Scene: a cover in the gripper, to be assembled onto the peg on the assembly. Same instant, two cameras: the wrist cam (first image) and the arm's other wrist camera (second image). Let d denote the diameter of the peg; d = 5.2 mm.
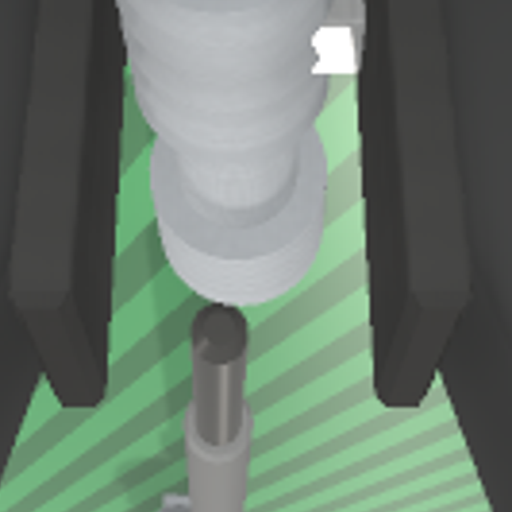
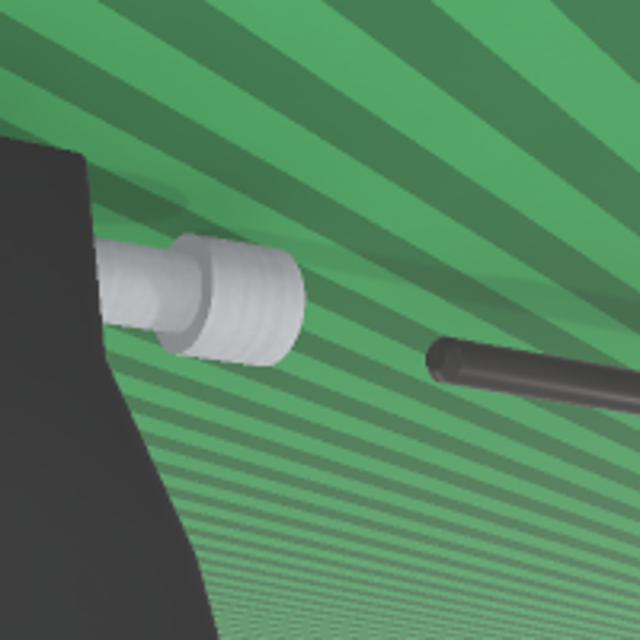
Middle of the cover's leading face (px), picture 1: [241, 221]
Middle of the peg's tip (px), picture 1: [219, 329]
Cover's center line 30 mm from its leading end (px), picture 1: [229, 33]
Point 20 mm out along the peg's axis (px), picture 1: [220, 253]
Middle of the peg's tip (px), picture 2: [435, 358]
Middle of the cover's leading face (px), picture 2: [270, 307]
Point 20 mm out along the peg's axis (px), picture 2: [279, 331]
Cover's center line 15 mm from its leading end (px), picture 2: [137, 286]
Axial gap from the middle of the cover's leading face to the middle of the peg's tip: 22 mm
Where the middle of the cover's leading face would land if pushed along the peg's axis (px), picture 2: [442, 338]
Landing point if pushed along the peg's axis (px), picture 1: [237, 307]

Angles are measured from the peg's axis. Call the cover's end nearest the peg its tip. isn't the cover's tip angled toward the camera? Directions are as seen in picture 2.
yes

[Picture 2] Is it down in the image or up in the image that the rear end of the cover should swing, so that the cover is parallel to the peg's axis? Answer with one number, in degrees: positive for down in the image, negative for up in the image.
-1

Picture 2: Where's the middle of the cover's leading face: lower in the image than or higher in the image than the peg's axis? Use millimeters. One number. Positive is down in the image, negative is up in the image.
-2

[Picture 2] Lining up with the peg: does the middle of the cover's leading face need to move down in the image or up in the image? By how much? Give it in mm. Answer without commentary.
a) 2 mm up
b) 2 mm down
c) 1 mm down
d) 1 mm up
b

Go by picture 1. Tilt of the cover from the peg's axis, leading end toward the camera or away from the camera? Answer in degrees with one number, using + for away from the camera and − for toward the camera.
0
